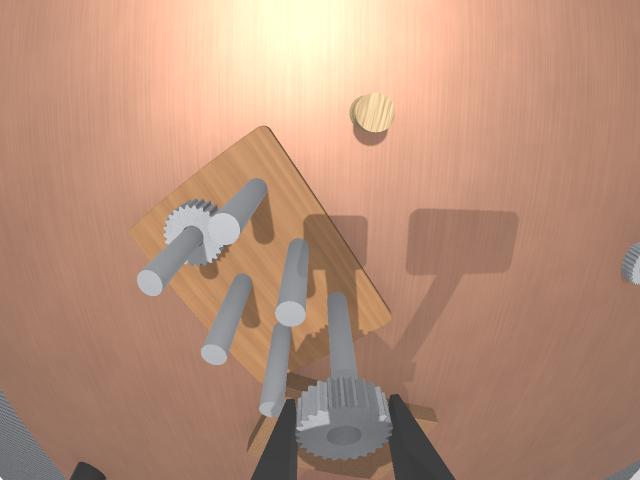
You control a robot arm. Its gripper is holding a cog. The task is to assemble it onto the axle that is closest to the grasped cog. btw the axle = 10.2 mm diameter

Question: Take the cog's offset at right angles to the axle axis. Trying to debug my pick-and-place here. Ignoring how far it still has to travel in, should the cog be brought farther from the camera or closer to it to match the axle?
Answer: Farther

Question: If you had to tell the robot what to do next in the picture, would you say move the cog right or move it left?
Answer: I'd say move it right.

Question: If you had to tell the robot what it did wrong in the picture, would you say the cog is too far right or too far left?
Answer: I'd say it's too far left.

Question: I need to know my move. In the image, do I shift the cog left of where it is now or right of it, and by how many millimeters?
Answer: Right of it, 2 mm
